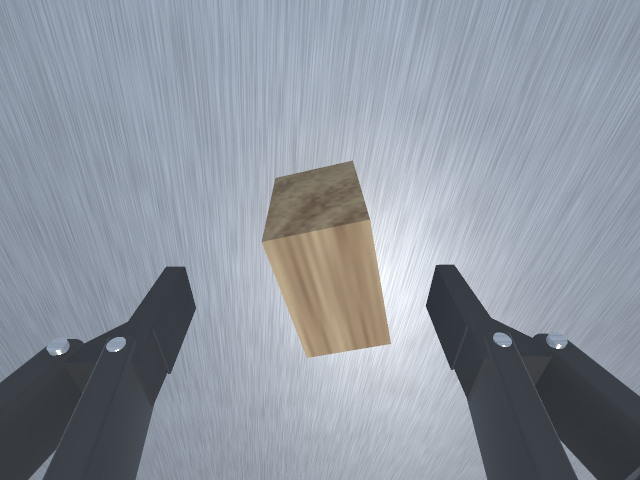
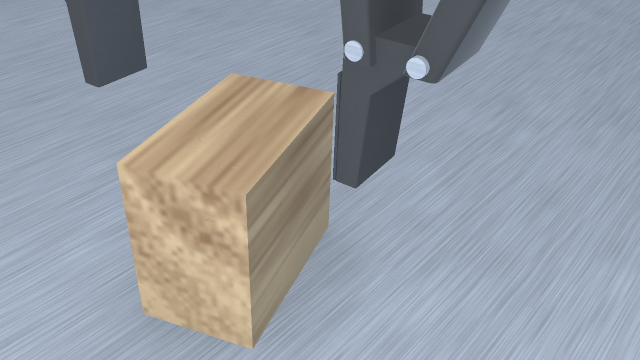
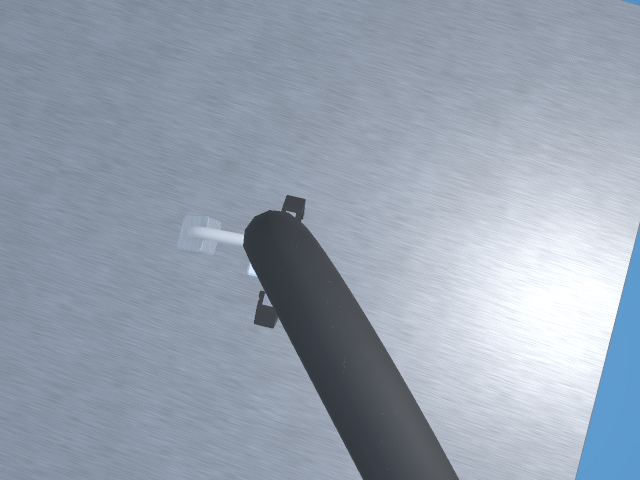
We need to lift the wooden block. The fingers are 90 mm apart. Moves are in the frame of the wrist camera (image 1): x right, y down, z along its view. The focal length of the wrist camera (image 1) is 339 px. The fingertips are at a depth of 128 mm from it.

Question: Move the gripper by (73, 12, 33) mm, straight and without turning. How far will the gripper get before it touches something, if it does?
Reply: About 38 mm

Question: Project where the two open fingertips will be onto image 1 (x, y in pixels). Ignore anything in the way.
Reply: (373, 303) and (560, 301)
